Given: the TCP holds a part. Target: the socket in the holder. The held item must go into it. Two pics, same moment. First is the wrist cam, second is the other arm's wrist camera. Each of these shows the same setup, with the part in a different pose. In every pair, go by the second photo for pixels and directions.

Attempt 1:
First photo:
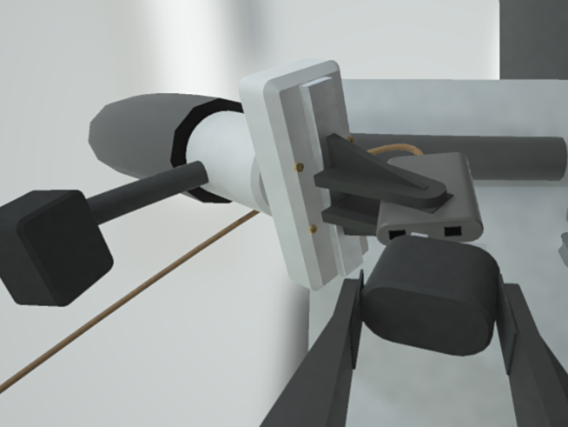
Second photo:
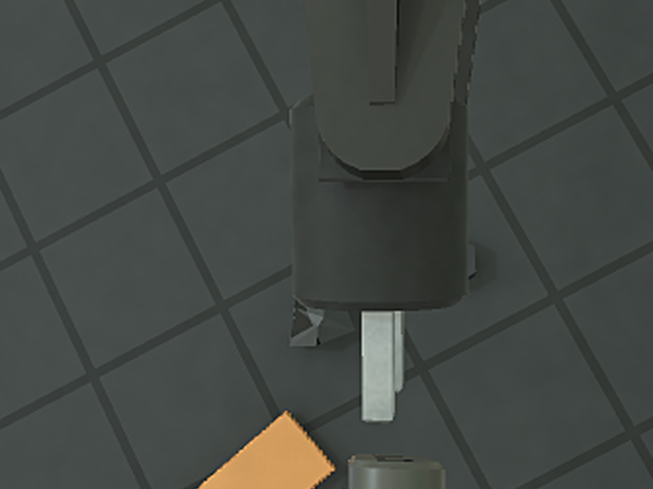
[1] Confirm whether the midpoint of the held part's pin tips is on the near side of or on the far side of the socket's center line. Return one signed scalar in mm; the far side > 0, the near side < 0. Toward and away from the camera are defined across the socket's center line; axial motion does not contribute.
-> +9

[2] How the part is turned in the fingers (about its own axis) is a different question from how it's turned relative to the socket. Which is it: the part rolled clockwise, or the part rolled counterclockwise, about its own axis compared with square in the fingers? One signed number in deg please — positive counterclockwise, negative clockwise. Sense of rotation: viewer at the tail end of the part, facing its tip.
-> -0.1

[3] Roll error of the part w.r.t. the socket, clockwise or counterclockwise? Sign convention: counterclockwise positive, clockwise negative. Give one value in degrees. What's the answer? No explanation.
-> -6.1

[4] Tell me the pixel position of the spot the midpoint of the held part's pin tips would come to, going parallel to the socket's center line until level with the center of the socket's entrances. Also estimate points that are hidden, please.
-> [383, 456]

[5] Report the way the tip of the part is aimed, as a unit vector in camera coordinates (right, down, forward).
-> [0.01, 0.99, 0.11]

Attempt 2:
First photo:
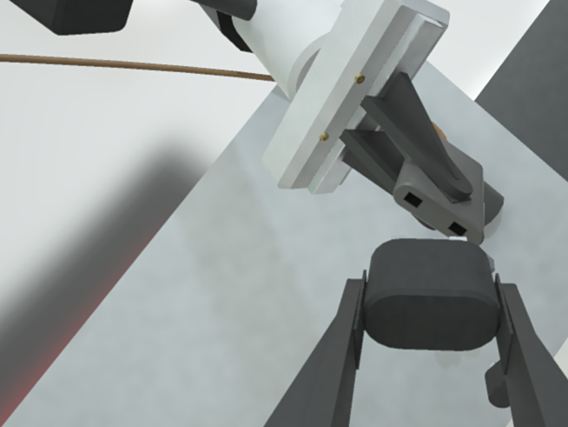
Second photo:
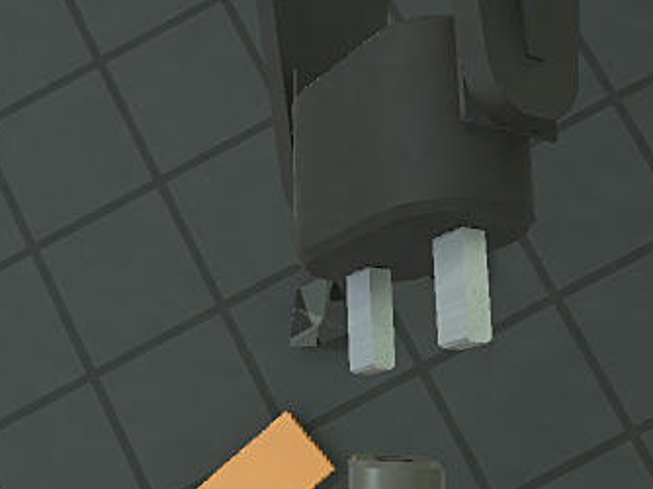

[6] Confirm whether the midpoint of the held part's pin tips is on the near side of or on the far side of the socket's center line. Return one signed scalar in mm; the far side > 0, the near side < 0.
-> +1

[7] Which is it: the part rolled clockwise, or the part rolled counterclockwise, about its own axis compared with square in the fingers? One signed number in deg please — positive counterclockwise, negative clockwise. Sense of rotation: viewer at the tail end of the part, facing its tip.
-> 0.0

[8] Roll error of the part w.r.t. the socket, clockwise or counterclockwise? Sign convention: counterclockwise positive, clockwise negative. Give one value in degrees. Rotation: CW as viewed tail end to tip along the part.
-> +32.7

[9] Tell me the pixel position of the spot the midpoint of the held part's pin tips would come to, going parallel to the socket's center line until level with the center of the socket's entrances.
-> [413, 458]

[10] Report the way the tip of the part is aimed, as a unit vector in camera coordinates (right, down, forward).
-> [0.04, 0.97, -0.22]

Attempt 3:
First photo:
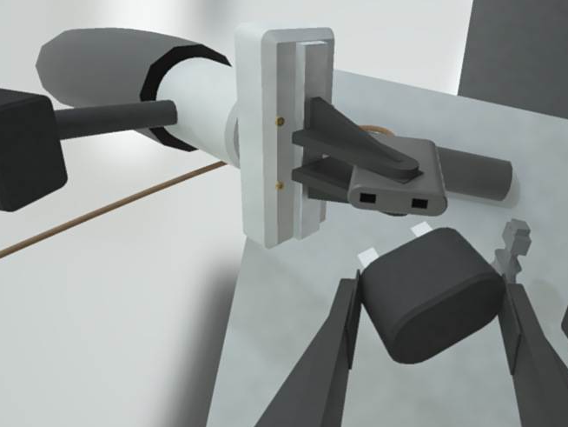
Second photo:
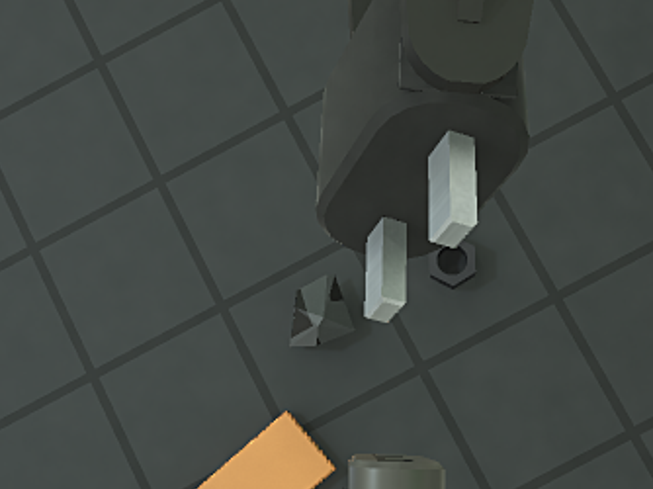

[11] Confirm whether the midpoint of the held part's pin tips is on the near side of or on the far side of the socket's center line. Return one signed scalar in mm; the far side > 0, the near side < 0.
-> 0

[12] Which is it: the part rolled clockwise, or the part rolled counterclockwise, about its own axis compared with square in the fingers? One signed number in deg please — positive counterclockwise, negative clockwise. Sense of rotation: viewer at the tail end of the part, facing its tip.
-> +14.6

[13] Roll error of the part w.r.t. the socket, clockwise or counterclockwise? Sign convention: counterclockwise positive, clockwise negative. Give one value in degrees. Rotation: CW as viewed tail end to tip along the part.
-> +21.9

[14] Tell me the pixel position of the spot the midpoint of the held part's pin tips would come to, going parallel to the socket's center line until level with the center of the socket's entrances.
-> [413, 458]

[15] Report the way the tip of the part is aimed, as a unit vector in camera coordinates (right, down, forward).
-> [-0.04, 0.85, -0.53]

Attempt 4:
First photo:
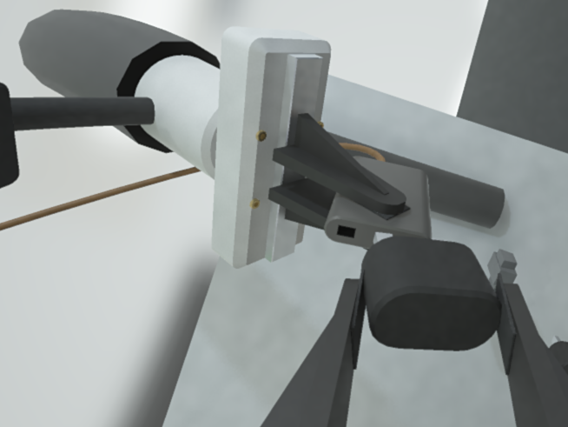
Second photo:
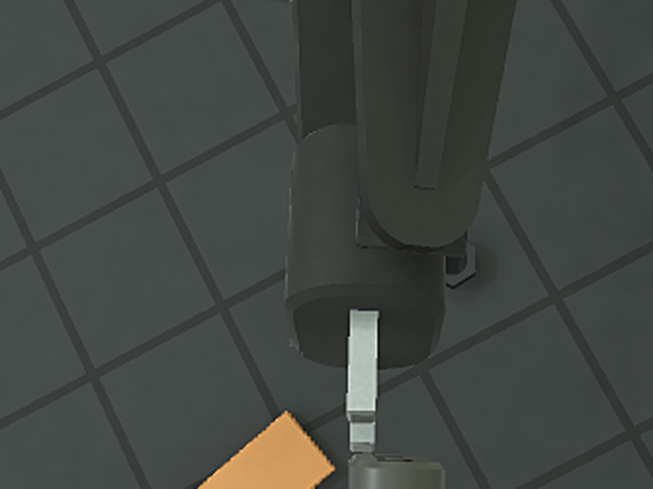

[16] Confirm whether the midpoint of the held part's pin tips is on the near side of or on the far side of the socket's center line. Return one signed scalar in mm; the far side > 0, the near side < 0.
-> +13

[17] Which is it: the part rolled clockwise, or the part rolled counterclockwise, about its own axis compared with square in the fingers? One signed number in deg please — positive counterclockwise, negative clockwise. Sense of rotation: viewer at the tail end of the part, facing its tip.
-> -13.9

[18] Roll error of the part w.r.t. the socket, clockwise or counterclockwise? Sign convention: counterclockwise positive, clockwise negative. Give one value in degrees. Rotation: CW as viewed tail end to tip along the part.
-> -1.3

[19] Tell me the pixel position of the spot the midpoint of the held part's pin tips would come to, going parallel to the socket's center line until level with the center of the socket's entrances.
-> [361, 454]

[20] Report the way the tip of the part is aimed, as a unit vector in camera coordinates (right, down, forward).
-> [-0.03, 0.94, -0.33]

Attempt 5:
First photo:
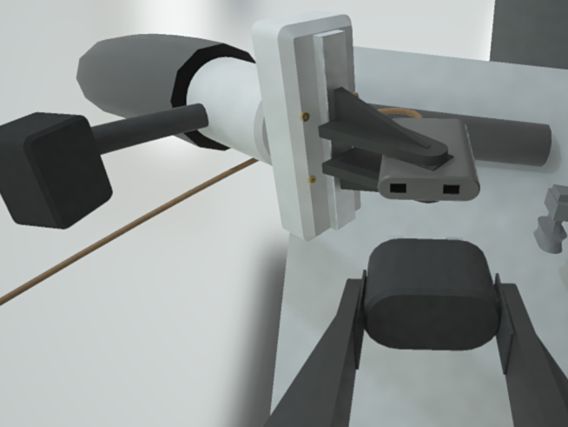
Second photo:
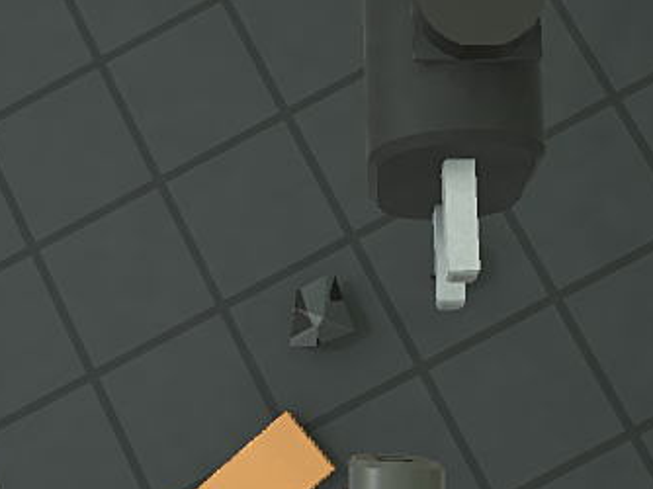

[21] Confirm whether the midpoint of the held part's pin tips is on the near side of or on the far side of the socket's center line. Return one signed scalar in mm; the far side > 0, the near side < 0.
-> +1

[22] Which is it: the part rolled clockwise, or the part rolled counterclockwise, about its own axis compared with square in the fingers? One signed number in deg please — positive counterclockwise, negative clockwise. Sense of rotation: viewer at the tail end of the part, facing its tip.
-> -1.8

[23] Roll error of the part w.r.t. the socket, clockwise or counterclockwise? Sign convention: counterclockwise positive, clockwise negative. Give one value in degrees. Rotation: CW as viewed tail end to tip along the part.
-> -1.9

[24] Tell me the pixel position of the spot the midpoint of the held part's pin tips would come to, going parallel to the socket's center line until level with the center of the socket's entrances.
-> [453, 459]

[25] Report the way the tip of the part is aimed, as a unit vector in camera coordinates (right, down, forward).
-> [0.02, 0.99, -0.17]

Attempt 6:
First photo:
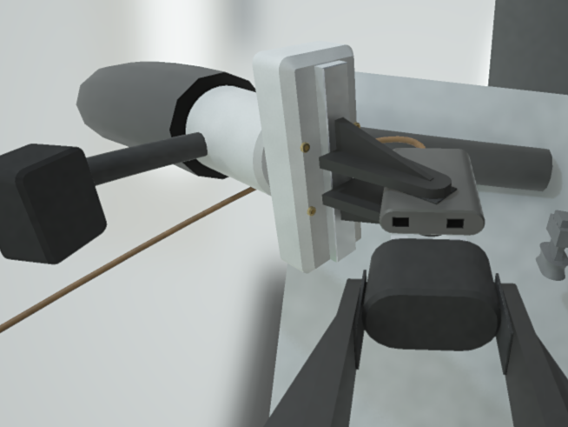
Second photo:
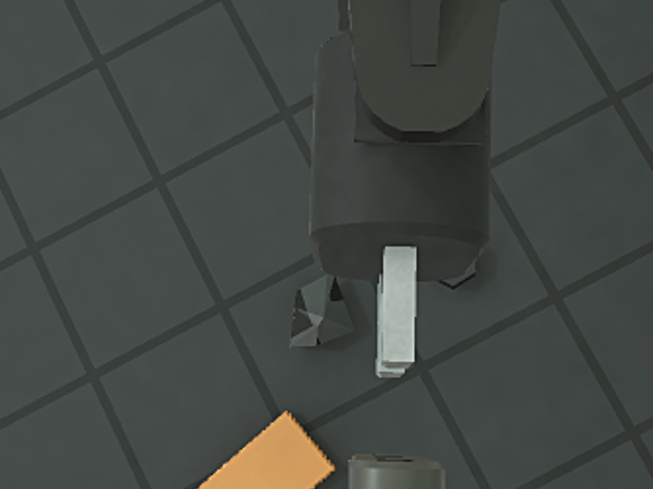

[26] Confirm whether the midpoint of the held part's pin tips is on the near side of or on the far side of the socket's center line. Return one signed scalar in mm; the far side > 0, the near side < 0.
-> 0

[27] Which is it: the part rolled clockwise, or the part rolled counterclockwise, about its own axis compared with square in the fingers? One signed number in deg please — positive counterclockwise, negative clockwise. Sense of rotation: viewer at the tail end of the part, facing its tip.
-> 0.0

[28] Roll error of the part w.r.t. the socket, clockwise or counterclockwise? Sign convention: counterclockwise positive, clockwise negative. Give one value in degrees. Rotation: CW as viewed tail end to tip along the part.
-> 0.0

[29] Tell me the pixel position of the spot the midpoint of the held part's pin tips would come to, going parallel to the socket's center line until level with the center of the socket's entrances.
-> [391, 457]

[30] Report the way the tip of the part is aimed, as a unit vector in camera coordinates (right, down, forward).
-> [-0.03, 0.99, -0.12]
